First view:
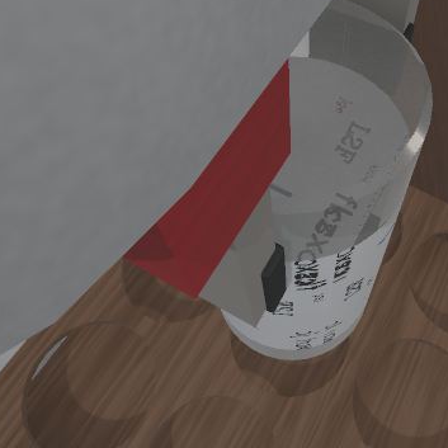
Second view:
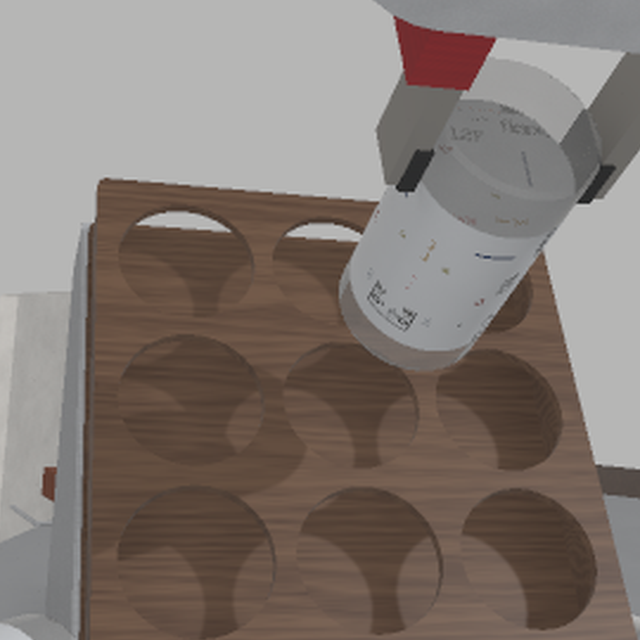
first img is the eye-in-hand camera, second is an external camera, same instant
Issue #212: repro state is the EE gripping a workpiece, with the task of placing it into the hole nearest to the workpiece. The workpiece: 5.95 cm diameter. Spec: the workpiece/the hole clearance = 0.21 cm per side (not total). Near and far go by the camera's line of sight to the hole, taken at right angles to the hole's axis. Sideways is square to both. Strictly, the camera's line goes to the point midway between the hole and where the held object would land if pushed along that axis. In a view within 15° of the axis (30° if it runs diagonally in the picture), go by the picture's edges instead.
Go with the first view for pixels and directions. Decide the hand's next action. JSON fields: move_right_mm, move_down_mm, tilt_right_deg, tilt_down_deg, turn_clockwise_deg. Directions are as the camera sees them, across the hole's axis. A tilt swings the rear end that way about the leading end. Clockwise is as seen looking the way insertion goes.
{"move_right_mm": 0.0, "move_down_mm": -0.7, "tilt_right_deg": 2, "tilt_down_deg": 1, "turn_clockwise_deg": 0}
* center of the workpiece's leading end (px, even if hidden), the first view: (293, 281)
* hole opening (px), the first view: (290, 330)
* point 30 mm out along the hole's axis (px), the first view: (291, 314)
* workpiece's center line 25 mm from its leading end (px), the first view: (292, 257)
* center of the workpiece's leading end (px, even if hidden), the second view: (408, 307)
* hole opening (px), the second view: (352, 403)
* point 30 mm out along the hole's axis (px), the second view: (371, 369)
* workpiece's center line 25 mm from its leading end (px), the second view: (428, 274)
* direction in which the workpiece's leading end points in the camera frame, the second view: [-0.30, 0.57, 0.76]
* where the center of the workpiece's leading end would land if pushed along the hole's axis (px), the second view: (353, 402)
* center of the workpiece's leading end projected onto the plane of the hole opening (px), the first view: (290, 331)
